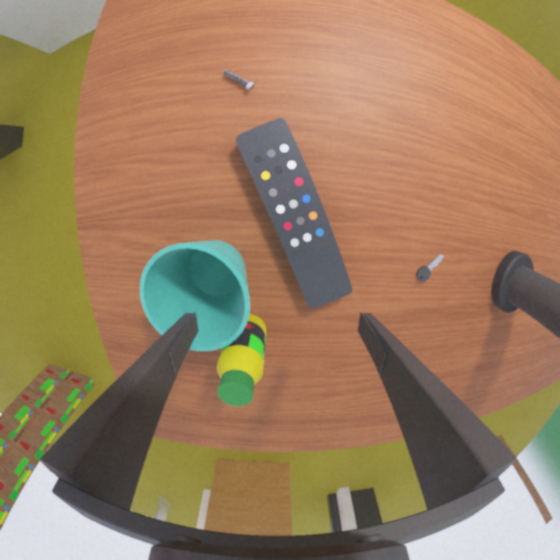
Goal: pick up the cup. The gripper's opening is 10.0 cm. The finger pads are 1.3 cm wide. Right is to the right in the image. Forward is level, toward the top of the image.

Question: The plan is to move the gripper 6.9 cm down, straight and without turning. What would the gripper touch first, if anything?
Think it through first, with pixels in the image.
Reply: Path of the gripper's tip: (278, 323) to (278, 283)
Height above the table: 10.5 cm to 3.6 cm
Nothing is in the way.
Answer: Nothing

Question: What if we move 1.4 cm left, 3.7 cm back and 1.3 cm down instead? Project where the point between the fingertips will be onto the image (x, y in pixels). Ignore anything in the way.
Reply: (259, 358)

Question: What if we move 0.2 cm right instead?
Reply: (281, 323)
